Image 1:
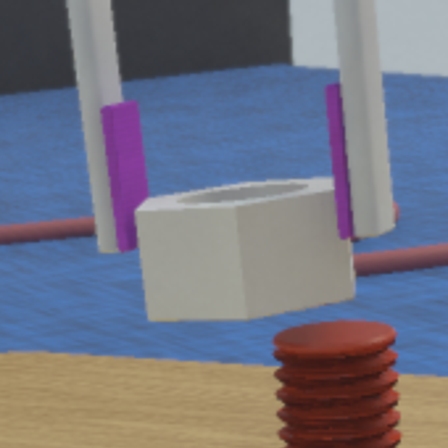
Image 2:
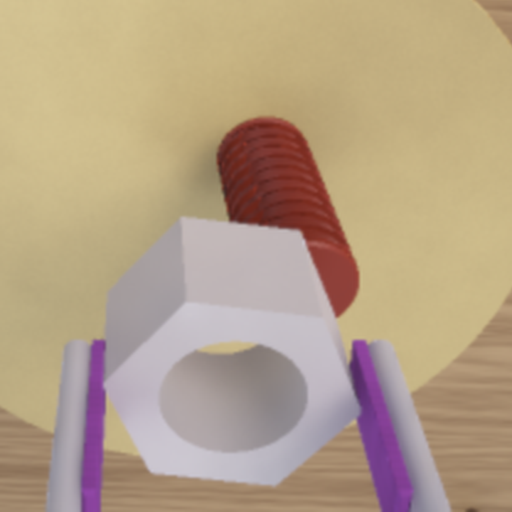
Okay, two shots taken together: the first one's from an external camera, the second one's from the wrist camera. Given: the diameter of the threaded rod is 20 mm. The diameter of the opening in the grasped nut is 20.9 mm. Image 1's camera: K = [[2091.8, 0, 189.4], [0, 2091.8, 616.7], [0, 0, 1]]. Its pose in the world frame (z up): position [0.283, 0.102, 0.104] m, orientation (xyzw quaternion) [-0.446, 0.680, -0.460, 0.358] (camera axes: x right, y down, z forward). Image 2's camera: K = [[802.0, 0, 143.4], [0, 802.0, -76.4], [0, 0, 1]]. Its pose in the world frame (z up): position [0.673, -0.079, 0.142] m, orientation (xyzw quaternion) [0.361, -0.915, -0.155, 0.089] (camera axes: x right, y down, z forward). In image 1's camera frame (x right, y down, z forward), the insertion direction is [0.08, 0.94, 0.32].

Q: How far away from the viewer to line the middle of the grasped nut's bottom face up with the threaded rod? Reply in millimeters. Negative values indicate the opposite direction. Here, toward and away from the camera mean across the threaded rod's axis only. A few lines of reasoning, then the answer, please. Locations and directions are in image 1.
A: Image 1: leading end at (253, 301), threaded rod at (333, 332)
Image 2: leading end at (222, 303), threaded rod at (303, 289)
Let g be the gap along the axis, d the offset away from image 1's camera, and s the offset to the right in image 1
s ≈ -12.3 mm
In image 1 it looks 5.6 mm out along the axis: 0.98 g + 0.2 d = 5.6
In image 2 it looks -1.2 mm out along the axis: 0.73 g - 0.68 d - 0.08 s = -1.2
Solving: g = 4.1 mm, d = 7.7 mm
So: -7.7
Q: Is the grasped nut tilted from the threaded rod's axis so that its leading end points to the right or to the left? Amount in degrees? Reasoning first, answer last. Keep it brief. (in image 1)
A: Leading end at (253, 301)
10 mm back along its center line: (246, 238)
If it were straight, that would be at (249, 238)
The difference has a component of 2.6 px to the left
At about 6.37 px/mm, that's 2.6 / 6.37 = 0.4 mm
Its tail end leans asin(0.4 / 10) = 2° that way, so its leading end points to the right
So: Right, 2°
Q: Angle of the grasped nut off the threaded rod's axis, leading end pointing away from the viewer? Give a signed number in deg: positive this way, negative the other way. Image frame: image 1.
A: -2
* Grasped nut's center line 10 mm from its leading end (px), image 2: (228, 356)
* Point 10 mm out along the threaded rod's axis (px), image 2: (319, 339)
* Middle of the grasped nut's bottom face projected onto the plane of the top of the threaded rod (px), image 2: (218, 283)
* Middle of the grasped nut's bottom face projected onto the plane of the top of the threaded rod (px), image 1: (255, 327)
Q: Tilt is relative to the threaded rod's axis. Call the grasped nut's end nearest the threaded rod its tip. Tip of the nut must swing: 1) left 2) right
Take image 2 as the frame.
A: 1
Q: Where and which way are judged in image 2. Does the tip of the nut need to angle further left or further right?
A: Further left
